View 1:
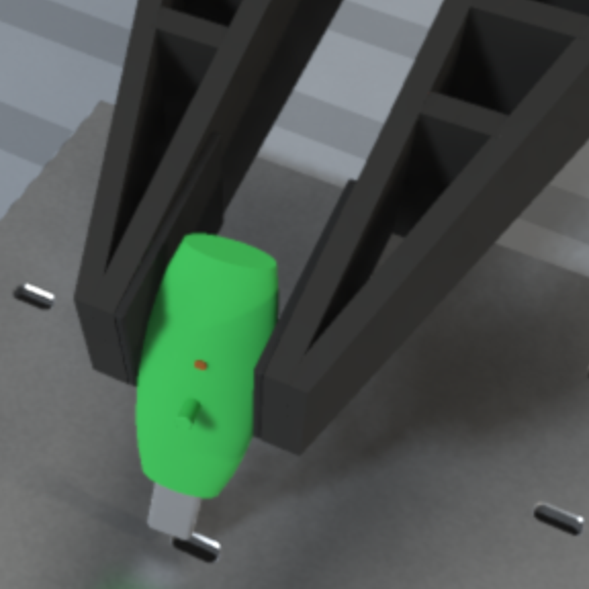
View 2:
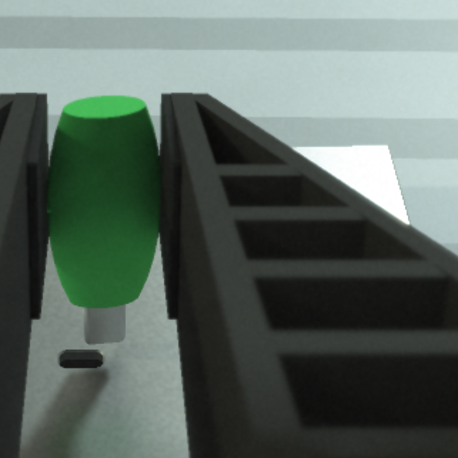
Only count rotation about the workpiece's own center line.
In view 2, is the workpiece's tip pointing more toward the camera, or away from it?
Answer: away
